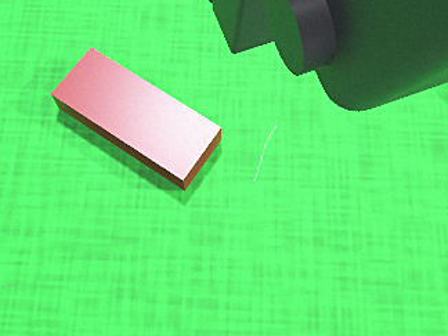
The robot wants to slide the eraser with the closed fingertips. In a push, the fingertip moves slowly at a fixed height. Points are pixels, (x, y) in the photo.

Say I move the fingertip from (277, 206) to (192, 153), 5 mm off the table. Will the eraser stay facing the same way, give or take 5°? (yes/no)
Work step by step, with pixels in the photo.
In the photo, it goes mostly left.
The center of mass is at (136, 117).
The push's line passes through the center of mass.
Pushing left, through the center of mass, slides it with almost no turn.
Answer: yes
